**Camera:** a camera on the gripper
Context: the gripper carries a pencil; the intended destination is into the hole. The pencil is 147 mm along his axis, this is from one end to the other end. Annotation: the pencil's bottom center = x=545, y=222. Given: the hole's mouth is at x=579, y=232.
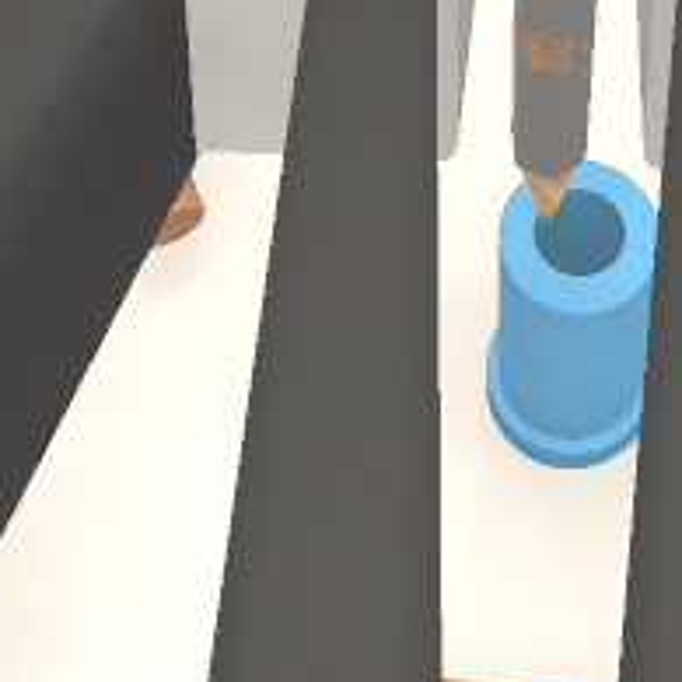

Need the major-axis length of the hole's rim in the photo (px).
92 px

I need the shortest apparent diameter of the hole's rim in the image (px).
86 px

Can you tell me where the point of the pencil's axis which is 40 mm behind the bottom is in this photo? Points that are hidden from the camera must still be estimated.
x=552, y=48

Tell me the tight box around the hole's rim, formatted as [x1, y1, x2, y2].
[533, 189, 625, 276]

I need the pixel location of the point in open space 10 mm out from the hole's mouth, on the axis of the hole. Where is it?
x=581, y=195

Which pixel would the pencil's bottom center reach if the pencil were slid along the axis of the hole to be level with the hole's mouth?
x=544, y=234

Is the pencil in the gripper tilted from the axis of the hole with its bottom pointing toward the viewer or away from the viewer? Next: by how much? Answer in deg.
toward, 2°
